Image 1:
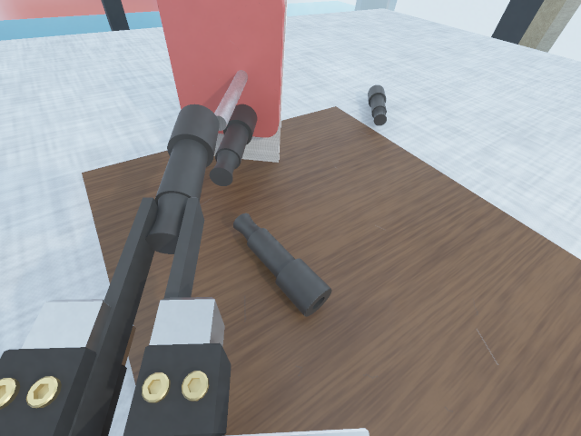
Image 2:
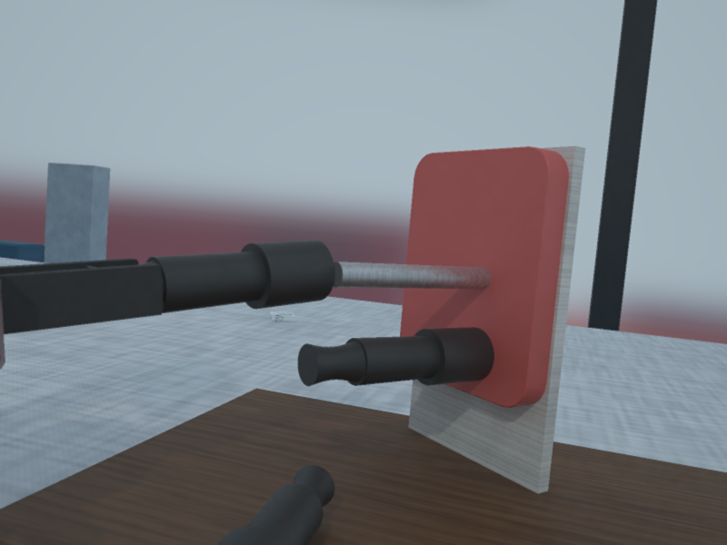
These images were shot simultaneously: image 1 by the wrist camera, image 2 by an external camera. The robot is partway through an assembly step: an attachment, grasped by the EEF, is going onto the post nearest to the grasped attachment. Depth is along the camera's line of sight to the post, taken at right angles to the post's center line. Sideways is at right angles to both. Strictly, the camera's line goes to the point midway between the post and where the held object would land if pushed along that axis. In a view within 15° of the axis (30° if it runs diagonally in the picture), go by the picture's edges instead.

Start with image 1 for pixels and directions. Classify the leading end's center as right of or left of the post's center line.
left
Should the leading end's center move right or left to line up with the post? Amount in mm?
right, 8.2 mm
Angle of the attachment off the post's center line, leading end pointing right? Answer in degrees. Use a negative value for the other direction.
-9
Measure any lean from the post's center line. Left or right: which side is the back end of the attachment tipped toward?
Right
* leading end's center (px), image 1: (199, 122)
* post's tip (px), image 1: (218, 123)
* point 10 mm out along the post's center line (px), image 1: (213, 133)
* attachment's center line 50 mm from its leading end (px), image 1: (179, 196)
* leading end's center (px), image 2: (316, 270)
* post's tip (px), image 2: (335, 274)
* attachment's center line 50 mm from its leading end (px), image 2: (170, 284)
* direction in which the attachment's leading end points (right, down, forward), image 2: [0.76, -0.08, 0.65]
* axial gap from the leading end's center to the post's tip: 1.6 mm
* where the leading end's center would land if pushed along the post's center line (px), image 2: (320, 270)
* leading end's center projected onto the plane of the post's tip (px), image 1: (199, 121)
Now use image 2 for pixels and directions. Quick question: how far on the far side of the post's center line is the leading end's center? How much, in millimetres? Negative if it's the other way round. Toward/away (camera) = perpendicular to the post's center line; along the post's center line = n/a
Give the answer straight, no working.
9.5
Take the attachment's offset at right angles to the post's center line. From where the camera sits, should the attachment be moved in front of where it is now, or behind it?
in front
